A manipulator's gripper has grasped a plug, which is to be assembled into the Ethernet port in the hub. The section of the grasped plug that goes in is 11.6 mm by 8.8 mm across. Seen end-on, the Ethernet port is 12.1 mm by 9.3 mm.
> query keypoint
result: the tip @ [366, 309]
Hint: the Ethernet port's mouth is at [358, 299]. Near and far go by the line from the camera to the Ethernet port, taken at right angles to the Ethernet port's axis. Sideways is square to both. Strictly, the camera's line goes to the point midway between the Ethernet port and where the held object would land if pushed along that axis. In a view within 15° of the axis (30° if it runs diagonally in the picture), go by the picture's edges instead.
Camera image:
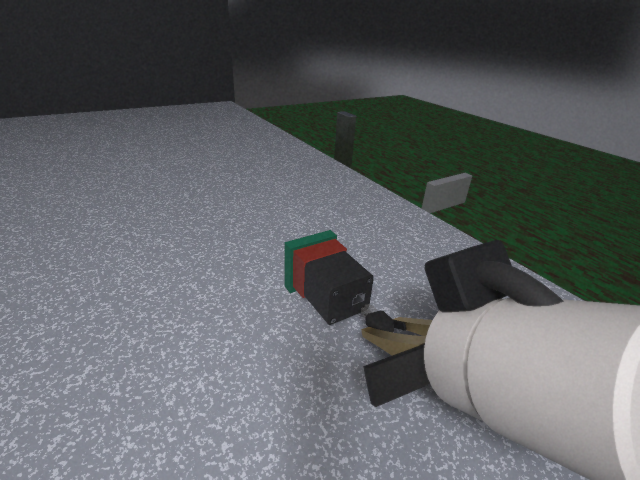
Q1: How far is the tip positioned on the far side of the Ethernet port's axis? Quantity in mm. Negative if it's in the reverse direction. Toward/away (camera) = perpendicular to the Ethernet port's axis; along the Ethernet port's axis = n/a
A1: 1.9
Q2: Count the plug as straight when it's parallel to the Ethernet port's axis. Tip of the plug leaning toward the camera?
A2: No
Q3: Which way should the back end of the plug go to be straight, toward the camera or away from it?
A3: Away from the camera, by 20°.
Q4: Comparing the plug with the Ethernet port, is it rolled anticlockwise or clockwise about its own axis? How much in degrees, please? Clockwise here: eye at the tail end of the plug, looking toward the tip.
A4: Can't tell exactly from this view: somewhere between 22 degrees clockwise and 10 degrees anticlockwise. A closer look or another angle would help.
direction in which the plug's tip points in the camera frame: [-0.33, -0.27, 0.91]
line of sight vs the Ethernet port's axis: 55 degrees
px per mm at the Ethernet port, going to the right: 1.1
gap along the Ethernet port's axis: 12.6 mm
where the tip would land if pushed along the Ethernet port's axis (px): [358, 301]
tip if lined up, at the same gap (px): [367, 307]
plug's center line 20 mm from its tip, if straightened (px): [381, 324]
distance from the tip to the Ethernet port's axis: 2.4 mm
